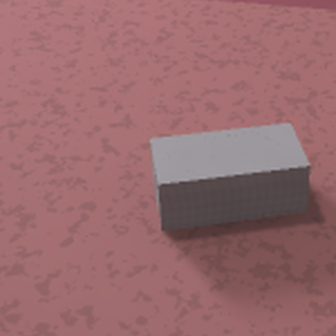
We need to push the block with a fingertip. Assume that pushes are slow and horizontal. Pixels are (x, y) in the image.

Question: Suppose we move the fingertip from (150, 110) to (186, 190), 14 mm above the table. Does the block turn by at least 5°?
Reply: Yes
